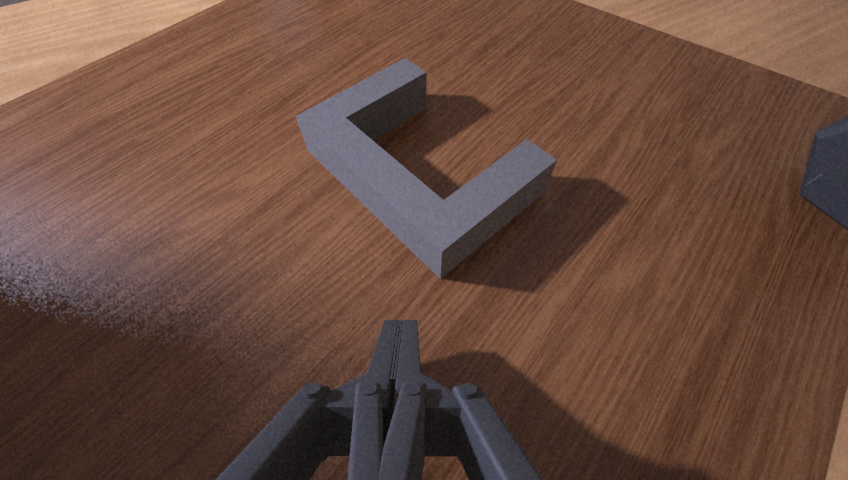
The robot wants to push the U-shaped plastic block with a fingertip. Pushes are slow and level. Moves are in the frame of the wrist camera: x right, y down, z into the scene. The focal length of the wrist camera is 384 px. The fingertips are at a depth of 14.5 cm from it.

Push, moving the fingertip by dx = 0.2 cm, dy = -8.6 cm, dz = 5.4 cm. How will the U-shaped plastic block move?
It slides, and turns counterclockwise by about 20° (seen from above).

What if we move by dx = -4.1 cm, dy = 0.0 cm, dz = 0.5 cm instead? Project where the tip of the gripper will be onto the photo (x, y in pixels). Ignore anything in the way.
[297, 336]

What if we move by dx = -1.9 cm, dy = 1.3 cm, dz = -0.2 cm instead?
[350, 374]

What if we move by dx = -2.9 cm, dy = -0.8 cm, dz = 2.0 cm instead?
[335, 310]

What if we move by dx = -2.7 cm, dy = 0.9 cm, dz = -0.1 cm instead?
[329, 365]
